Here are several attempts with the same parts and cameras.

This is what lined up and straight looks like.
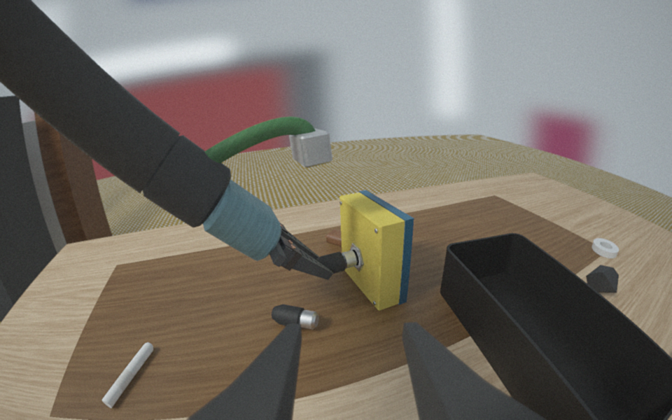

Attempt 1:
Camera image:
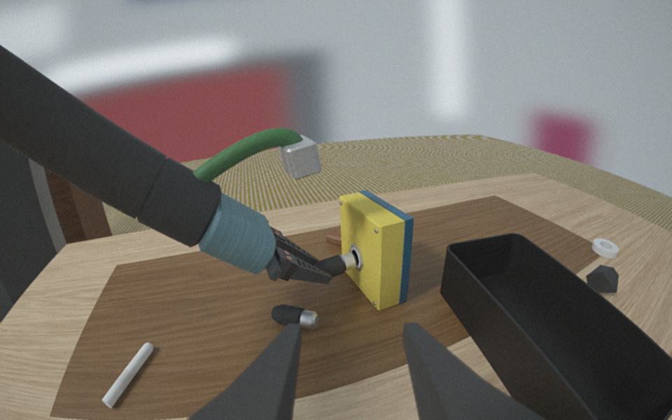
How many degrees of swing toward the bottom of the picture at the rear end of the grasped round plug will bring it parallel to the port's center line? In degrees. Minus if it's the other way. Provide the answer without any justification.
-4
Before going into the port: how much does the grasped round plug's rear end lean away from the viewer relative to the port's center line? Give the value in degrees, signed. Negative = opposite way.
4
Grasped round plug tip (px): (354, 259)

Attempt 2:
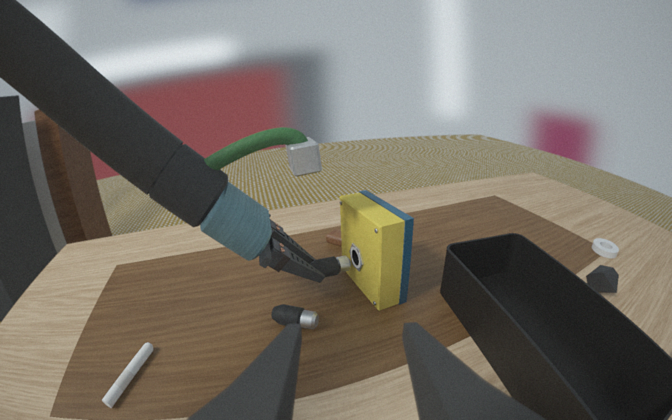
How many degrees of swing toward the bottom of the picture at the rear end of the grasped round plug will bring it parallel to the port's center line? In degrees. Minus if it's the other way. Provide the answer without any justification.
3
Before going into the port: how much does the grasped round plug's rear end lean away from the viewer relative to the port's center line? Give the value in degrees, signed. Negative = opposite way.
-4
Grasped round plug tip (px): (348, 262)

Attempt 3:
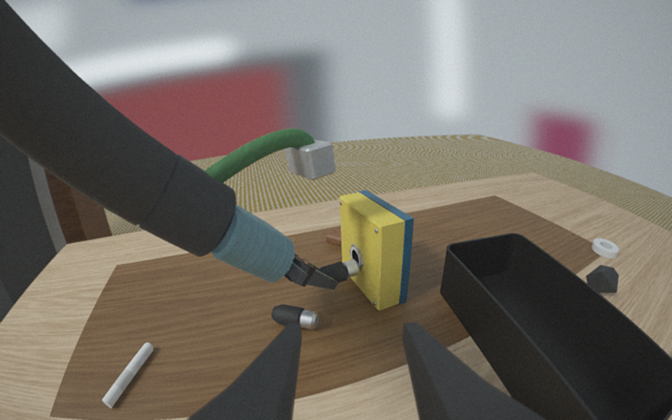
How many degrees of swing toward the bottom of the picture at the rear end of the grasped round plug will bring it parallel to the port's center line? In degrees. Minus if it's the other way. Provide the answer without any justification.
-2
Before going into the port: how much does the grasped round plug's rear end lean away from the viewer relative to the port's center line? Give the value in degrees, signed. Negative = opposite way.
5
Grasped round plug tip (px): (357, 266)

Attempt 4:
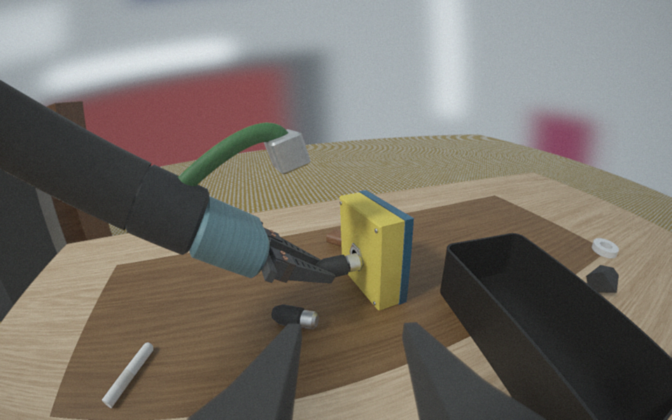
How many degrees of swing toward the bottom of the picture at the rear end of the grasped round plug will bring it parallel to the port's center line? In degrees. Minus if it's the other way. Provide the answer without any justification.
2
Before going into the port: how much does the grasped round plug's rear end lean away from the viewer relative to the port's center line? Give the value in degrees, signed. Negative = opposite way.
4
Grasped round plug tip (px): (359, 261)

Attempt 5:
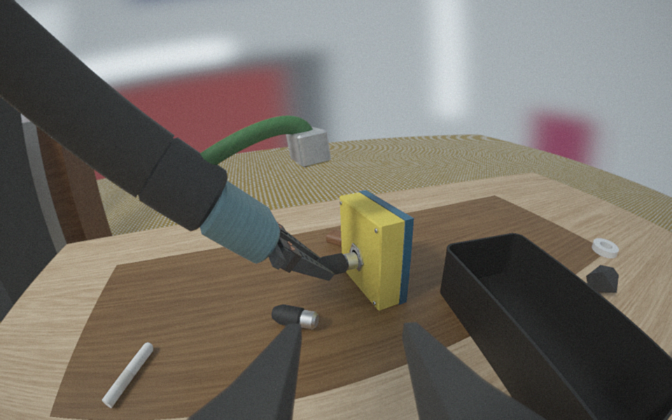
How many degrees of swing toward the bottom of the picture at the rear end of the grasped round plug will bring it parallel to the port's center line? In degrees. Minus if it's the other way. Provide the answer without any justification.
3
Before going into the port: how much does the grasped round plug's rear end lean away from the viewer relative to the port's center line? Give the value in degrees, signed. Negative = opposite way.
-2
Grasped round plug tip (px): (356, 259)

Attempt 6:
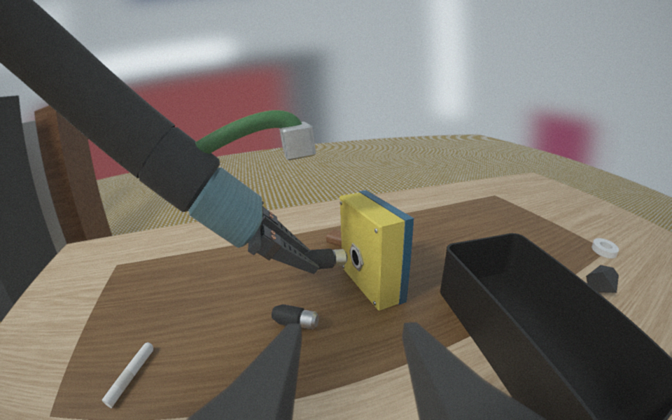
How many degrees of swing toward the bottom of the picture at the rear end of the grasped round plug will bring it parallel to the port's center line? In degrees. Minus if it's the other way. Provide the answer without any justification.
9
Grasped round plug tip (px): (345, 257)

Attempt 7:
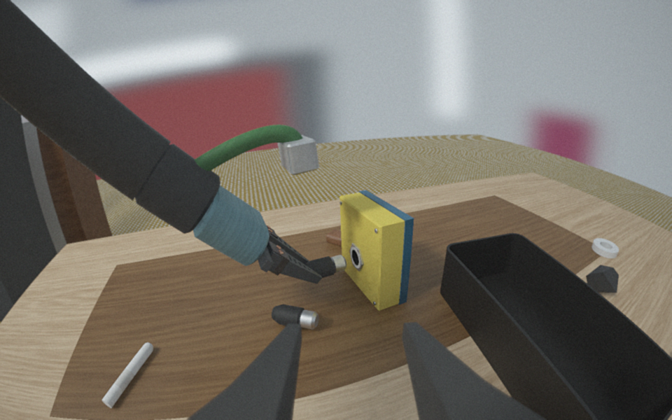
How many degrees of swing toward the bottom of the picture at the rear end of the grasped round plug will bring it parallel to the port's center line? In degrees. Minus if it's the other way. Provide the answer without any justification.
0
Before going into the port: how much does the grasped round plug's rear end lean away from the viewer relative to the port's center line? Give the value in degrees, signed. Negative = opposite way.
0
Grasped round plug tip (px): (344, 262)
